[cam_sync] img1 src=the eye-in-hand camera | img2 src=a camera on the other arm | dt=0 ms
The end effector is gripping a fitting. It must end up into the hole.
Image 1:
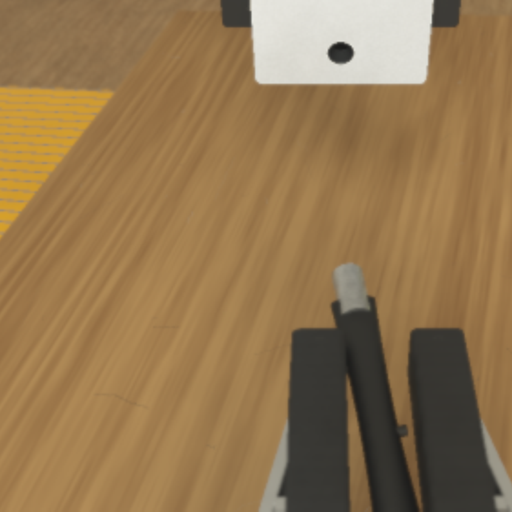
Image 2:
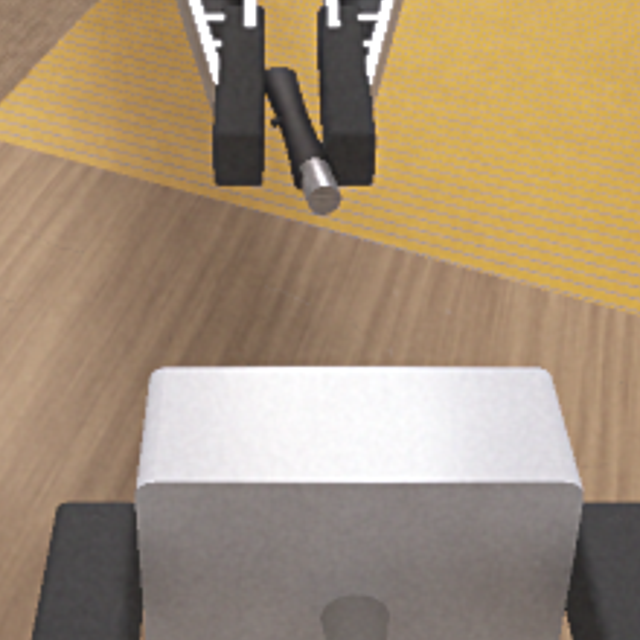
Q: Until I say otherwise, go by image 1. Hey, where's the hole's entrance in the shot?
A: (340, 53)
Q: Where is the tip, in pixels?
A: (346, 272)
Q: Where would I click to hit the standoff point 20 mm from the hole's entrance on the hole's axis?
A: (342, 102)
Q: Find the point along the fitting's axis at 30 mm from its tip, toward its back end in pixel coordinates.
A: (381, 438)
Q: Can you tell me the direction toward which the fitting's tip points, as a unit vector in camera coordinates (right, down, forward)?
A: [-0.16, -0.63, 0.76]
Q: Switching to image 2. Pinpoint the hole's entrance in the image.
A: (347, 496)
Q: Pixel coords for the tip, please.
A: (324, 200)
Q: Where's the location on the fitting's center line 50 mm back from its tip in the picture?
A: (276, 75)
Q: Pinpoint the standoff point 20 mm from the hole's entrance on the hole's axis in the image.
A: (338, 374)
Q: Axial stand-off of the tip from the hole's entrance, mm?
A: 64.9 mm
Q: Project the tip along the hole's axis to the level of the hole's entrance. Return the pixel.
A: (344, 522)
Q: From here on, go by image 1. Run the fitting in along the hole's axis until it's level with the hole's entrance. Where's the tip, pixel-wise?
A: (341, 67)
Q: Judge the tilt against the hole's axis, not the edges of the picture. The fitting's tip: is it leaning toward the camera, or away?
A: toward
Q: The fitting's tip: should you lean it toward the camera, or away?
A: away
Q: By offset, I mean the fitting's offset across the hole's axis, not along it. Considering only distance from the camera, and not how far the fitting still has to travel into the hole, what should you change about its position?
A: Move it closer to the camera
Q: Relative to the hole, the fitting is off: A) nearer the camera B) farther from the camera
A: B
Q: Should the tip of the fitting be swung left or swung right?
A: It should be swung right.
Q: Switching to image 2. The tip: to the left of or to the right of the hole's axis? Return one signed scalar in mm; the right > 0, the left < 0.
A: -0.4
